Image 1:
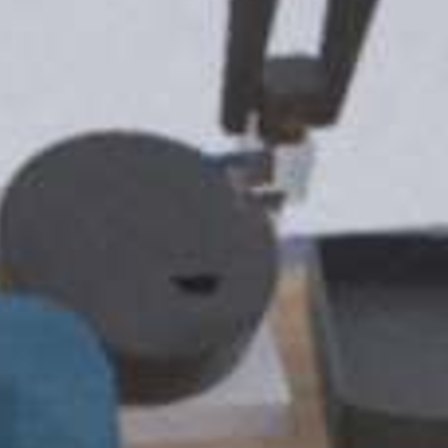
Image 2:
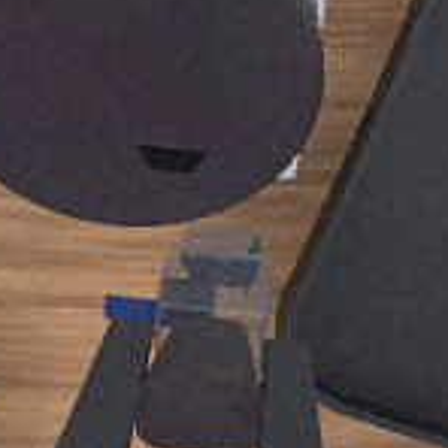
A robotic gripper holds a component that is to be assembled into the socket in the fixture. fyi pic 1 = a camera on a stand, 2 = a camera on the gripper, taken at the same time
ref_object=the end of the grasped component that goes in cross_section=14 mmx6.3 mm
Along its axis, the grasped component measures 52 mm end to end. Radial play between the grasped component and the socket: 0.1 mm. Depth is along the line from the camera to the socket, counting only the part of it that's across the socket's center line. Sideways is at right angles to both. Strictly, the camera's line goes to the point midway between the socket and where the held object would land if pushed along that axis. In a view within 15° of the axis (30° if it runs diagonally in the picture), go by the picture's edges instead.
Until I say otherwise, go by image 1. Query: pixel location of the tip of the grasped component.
[257, 235]
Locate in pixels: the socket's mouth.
[197, 284]
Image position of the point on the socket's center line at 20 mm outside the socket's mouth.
[215, 239]
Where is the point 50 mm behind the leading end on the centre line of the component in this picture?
[289, 79]
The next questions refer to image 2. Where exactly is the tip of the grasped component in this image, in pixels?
[223, 237]
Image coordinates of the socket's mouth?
[171, 160]
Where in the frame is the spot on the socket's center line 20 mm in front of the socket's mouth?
[163, 224]
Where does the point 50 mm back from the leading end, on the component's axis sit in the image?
[199, 408]
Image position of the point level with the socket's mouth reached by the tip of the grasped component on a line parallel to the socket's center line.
[226, 167]
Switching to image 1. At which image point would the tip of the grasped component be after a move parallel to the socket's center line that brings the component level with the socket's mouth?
[236, 284]
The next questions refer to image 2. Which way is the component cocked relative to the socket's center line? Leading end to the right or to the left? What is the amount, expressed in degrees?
Right, 3°
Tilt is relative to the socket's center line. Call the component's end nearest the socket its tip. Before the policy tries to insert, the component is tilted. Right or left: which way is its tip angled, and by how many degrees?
Right, 3 degrees
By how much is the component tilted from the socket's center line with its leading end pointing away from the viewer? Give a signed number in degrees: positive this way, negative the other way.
12
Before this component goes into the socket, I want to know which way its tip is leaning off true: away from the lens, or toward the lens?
Away from the lens
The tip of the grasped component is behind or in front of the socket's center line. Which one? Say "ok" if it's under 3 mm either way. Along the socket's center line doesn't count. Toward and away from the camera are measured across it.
ok
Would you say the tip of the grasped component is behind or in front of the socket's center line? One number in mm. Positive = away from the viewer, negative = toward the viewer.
1
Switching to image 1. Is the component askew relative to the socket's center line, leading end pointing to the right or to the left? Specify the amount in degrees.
Right, 9°
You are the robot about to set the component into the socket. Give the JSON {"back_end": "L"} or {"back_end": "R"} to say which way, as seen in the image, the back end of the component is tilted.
{"back_end": "L"}
